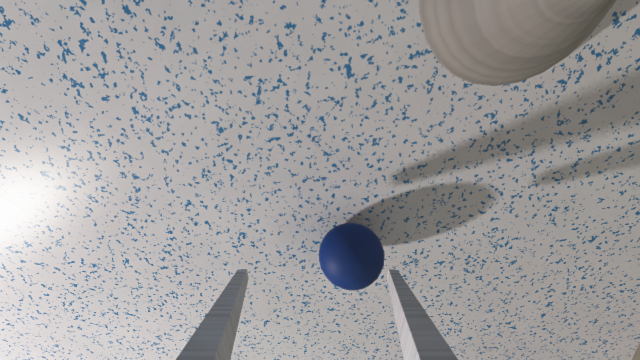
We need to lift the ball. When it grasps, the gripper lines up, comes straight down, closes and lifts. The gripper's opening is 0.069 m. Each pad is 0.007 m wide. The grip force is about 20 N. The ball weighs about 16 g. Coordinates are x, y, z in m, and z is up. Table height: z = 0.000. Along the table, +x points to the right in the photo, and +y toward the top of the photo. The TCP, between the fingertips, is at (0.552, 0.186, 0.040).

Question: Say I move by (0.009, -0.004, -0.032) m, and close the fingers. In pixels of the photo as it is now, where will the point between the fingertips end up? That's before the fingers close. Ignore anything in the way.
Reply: (332, 236)

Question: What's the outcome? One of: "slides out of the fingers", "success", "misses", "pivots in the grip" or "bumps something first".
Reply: success

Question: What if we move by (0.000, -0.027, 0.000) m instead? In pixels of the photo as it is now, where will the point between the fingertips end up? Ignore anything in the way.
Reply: (317, 308)

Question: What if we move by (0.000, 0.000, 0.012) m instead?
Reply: (317, 293)

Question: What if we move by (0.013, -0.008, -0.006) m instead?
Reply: (342, 274)

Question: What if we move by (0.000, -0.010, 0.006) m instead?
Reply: (317, 297)
